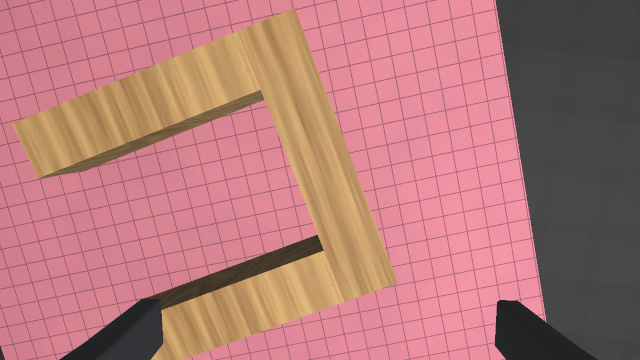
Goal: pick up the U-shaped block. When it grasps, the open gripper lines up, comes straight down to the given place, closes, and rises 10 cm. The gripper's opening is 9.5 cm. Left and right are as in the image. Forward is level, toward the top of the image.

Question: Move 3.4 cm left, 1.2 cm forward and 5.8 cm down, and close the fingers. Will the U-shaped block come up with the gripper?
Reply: No.
